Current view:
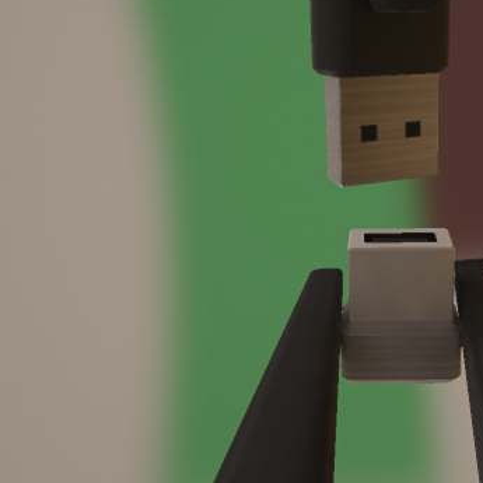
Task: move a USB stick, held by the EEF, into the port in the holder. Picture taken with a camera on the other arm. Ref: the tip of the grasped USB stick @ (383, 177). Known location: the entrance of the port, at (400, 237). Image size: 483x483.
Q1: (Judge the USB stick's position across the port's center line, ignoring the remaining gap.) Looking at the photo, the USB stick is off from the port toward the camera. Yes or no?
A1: Yes

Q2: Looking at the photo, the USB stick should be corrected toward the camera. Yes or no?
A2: No

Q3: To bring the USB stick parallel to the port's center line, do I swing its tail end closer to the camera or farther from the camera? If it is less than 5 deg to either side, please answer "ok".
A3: ok

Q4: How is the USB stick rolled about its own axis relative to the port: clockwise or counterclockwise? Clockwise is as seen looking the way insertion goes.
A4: Counterclockwise
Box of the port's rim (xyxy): [363, 232, 437, 242]
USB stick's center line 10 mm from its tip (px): (382, 89)
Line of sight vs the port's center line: 70 deg
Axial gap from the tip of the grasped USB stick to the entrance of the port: 18.6 mm
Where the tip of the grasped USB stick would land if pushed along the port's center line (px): (383, 327)
